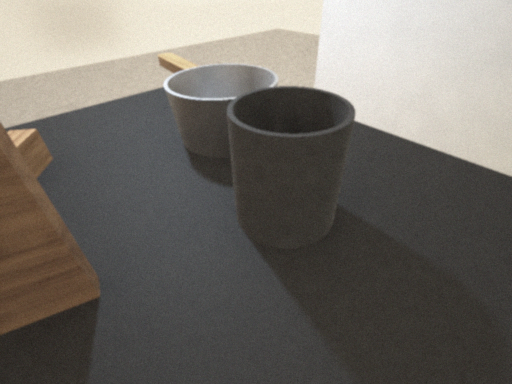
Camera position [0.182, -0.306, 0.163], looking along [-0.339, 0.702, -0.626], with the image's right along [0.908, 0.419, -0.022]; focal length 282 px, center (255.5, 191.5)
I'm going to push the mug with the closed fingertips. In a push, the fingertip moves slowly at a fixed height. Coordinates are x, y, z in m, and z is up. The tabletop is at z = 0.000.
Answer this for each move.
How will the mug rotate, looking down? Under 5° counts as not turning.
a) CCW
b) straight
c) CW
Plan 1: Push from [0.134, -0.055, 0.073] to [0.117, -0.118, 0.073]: a
